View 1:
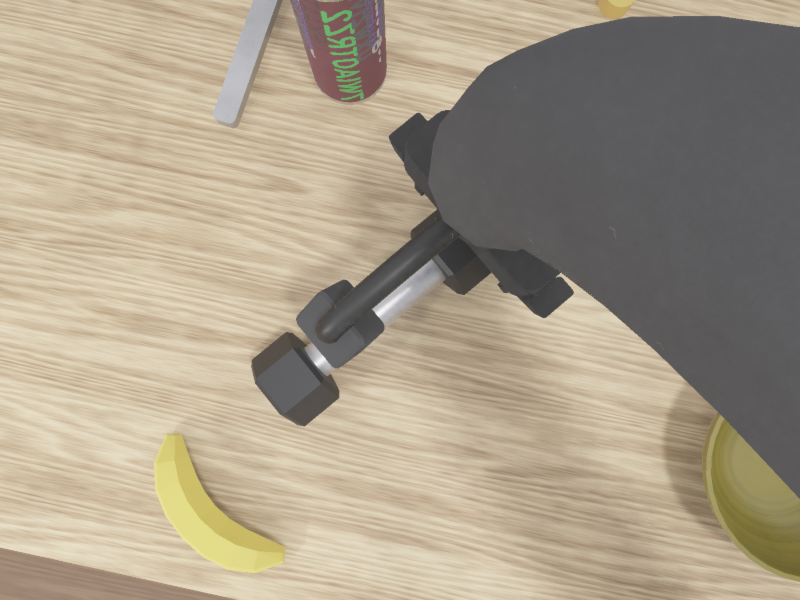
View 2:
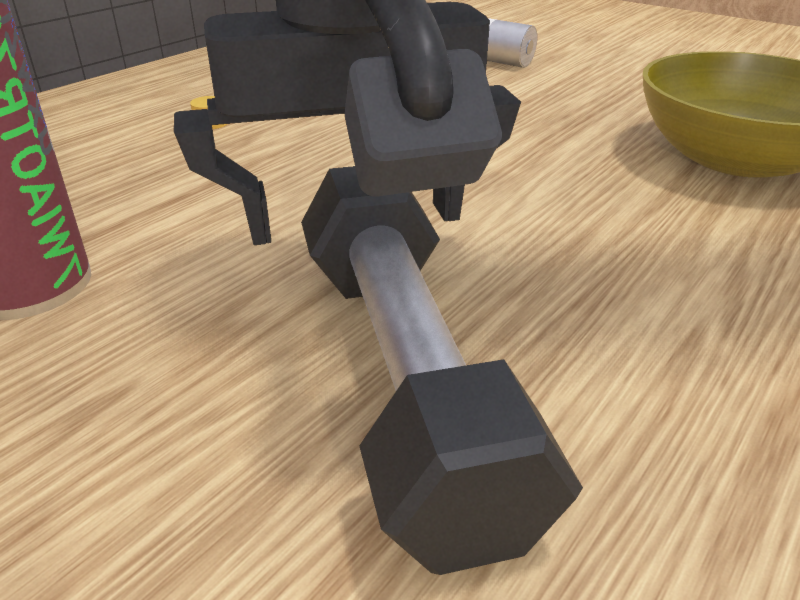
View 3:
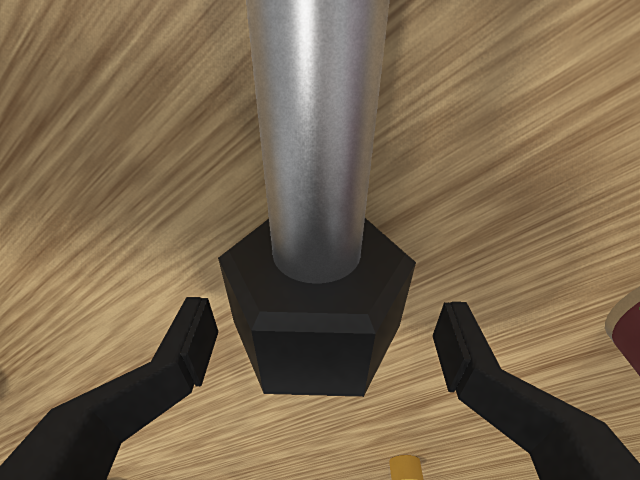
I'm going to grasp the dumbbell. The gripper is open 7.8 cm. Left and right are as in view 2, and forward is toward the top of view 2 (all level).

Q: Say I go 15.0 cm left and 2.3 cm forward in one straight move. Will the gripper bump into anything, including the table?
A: Yes.
